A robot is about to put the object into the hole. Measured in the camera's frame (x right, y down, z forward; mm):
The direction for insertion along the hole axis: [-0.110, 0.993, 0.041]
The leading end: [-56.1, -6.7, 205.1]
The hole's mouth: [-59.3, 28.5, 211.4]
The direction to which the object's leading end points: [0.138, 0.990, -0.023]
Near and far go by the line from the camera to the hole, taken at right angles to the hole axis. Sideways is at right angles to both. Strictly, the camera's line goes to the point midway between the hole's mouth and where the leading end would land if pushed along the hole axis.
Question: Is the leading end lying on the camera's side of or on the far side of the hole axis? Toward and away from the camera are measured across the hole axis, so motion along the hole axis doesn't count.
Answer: Camera's side
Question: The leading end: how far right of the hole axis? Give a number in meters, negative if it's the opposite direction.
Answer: -0.0019
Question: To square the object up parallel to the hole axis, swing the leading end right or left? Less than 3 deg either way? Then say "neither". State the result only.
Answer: Left
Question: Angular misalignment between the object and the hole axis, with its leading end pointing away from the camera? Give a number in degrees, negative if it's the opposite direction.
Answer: -7
